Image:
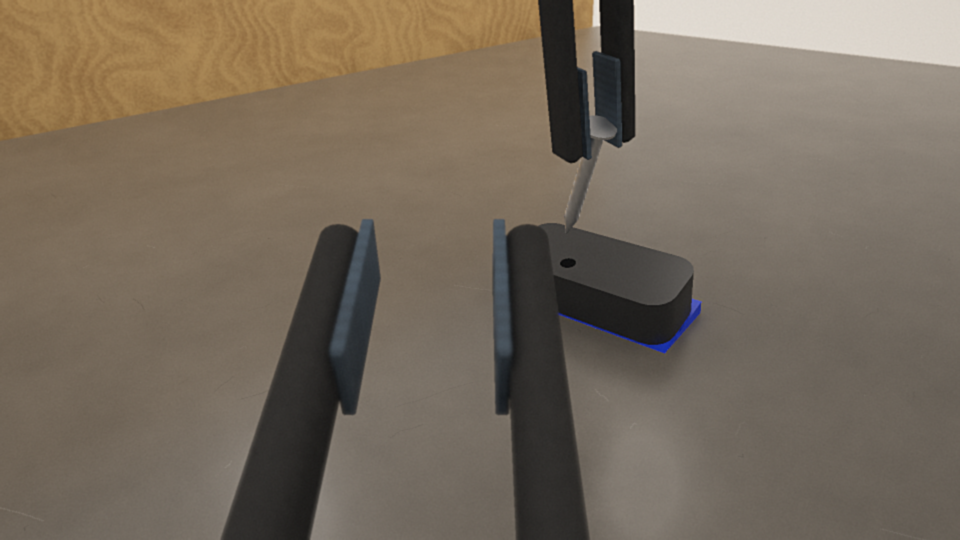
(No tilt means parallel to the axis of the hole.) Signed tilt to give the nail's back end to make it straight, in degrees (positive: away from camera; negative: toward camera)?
+11°
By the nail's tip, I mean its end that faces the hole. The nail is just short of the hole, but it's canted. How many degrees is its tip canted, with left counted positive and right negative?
+15°
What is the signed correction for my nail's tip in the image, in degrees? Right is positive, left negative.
15°
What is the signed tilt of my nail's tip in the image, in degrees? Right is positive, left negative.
-15°
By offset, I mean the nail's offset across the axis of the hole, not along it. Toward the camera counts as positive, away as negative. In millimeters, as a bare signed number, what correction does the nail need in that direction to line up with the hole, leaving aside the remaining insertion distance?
5.7
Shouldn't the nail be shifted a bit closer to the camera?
Yes
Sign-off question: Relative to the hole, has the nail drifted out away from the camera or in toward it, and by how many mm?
Out away from the camera, 5.7 mm
